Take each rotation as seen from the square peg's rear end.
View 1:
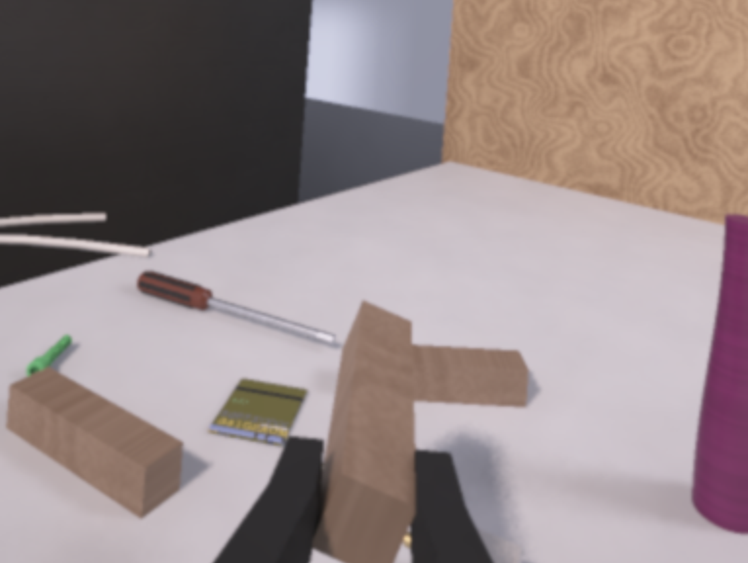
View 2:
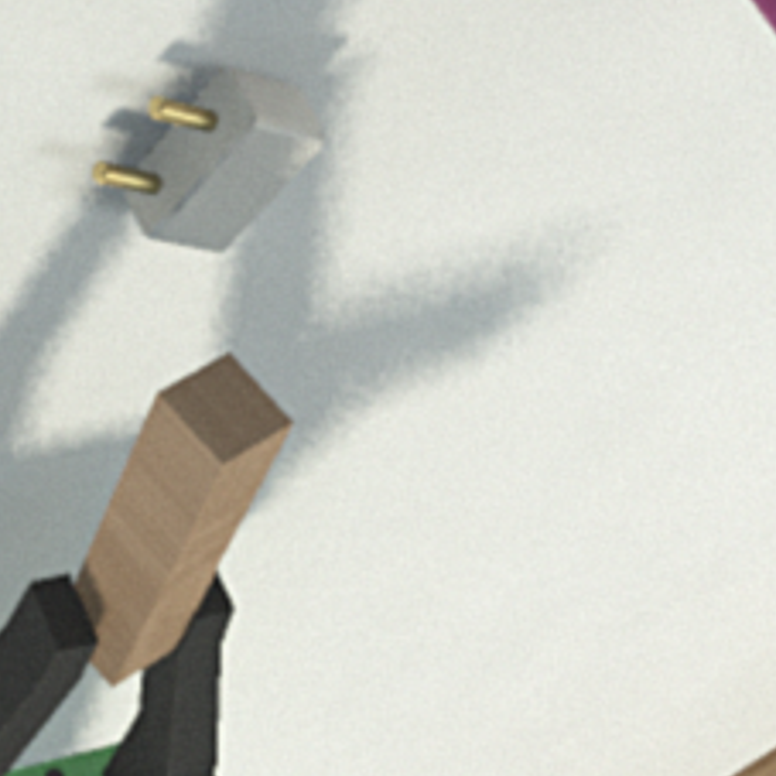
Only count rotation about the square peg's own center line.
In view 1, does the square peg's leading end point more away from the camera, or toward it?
away
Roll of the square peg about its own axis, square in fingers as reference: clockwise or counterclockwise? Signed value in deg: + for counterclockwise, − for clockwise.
-19
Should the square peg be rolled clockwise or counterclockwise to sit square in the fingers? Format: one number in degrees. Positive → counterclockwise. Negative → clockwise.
19
